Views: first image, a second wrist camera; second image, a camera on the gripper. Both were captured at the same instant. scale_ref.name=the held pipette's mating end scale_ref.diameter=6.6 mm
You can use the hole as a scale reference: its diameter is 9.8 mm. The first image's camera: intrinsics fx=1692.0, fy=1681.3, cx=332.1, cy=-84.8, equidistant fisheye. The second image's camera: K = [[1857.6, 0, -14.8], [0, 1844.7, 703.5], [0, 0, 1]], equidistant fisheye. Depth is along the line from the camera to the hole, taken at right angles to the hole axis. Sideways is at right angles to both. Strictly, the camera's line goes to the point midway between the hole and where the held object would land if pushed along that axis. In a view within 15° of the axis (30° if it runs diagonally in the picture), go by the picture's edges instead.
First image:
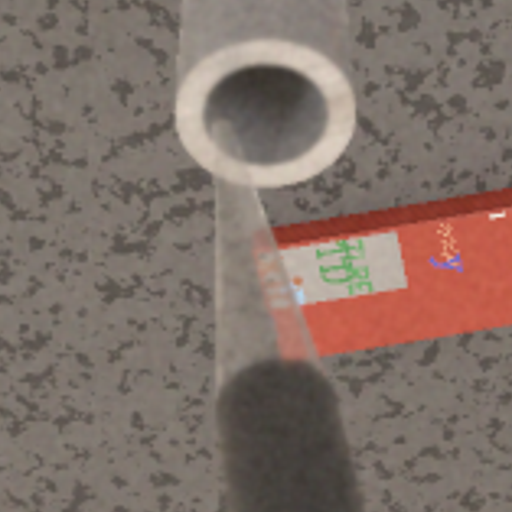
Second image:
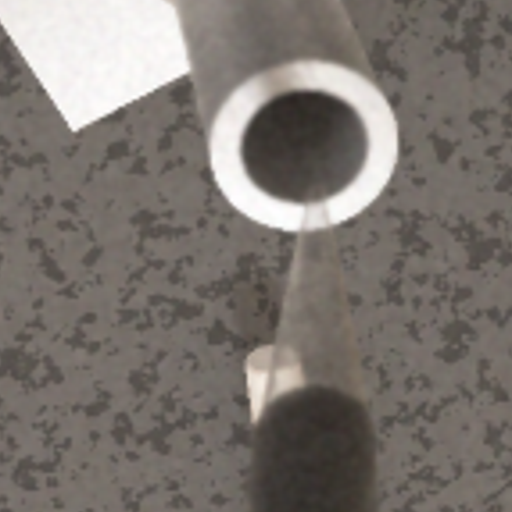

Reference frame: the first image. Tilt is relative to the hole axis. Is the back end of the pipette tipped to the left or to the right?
right
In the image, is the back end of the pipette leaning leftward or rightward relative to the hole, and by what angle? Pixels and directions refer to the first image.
Rightward, 5°
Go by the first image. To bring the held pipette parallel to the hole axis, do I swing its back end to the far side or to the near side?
Far side
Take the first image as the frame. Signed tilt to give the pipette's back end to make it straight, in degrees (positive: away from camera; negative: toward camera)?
+8°
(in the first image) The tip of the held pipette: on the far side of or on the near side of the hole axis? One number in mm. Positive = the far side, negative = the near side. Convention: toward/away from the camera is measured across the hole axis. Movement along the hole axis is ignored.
0.1
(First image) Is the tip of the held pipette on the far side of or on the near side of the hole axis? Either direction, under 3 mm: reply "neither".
neither
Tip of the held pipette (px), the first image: (222, 126)
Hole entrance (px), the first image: (265, 115)
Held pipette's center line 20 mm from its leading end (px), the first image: (248, 264)
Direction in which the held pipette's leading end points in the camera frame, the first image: [-0.14, -0.35, 0.93]
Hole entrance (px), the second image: (304, 147)
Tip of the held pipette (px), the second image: (316, 193)
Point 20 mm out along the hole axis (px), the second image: (348, 281)
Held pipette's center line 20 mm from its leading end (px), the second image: (315, 314)
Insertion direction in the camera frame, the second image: [0.00, -0.68, 0.73]
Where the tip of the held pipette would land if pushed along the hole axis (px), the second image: (313, 185)
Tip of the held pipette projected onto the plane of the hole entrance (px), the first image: (222, 116)
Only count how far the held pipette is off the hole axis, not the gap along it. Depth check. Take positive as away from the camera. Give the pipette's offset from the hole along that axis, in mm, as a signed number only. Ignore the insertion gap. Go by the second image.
+3.3
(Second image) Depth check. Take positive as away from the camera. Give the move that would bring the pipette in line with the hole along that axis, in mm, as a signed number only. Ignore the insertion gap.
-3.3
